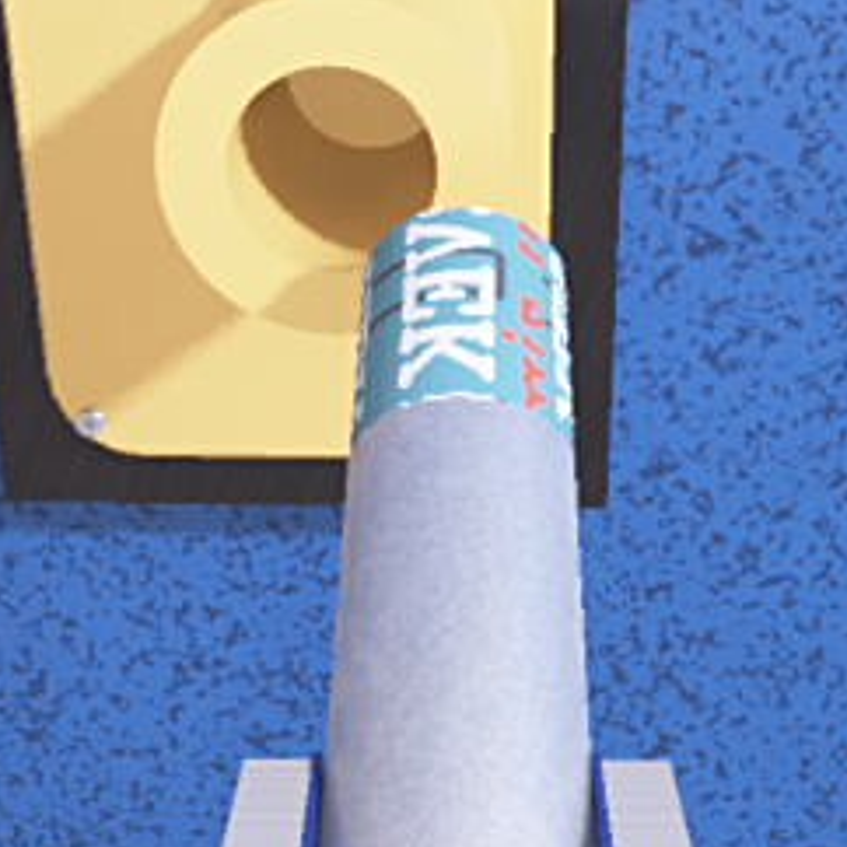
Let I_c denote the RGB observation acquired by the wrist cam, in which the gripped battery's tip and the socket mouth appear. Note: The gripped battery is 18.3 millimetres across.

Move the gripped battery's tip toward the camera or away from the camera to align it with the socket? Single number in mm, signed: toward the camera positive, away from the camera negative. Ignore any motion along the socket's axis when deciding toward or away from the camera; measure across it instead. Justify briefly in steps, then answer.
Tip at (463, 281), socket at (331, 171)
Gap along the axis ≈ 4.4 mm
Pushed straight in, it lands at (464, 265)
Its miss has a component of 66.0 px away from the camera
Scale that way ≈ 10.26 px/mm
Offset = 66.0 / 10.26 = 6.4 mm
Answer: 6.4

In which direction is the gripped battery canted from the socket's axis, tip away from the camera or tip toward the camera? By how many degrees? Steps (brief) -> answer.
Tip at (463, 281)
50 mm back along its center line: (457, 772)
If it were straight, that would be at (443, 564)
The difference has a component of 233.5 px away from the camera
At about 12.83 px/mm, that's 233.5 / 12.83 = 18.2 mm
Its tail end leans asin(18.2 / 50) = 21° that way, so its tip points toward the camera
Answer: 21° toward

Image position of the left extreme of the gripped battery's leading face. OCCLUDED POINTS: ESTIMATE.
(364, 268)

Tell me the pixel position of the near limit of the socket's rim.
(350, 67)

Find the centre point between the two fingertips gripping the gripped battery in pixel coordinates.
(456, 799)

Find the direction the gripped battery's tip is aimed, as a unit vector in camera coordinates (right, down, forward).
[0.02, -0.72, 0.70]

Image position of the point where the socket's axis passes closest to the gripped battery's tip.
(326, 185)
